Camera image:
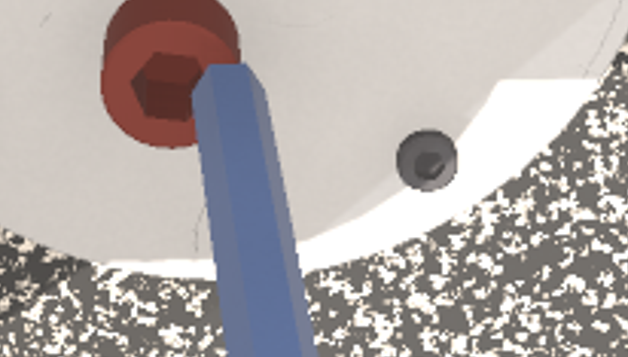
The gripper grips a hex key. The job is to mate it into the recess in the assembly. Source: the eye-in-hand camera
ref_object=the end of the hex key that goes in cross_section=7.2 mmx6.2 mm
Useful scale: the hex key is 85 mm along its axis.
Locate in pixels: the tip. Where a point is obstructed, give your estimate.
[228, 90]
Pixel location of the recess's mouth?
[170, 87]
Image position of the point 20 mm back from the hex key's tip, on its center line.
[246, 199]
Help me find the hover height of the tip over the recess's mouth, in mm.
0
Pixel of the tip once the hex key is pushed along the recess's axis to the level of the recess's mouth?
[227, 88]
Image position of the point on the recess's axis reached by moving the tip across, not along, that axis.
[170, 89]
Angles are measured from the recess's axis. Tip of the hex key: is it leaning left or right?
Left.
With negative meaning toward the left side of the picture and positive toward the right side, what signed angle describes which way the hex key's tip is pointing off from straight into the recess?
-4.0°
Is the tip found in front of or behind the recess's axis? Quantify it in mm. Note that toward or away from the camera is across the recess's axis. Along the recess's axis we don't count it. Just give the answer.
0 mm
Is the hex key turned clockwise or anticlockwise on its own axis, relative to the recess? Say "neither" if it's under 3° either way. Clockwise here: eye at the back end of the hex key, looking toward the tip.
anticlockwise
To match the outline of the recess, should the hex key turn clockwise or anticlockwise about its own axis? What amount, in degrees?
9.0° clockwise
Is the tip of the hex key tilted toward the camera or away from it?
toward
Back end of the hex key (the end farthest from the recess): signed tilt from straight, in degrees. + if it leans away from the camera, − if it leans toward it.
3.8°
